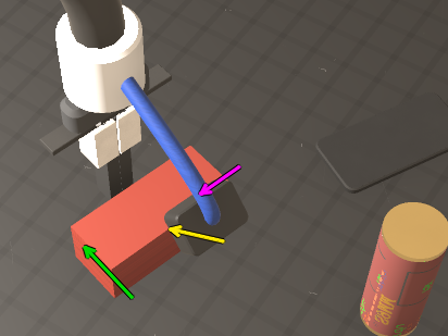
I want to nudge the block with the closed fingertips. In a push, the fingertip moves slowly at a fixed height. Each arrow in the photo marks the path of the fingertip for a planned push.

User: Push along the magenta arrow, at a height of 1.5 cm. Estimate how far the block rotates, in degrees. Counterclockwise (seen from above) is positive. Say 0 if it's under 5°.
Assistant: 0
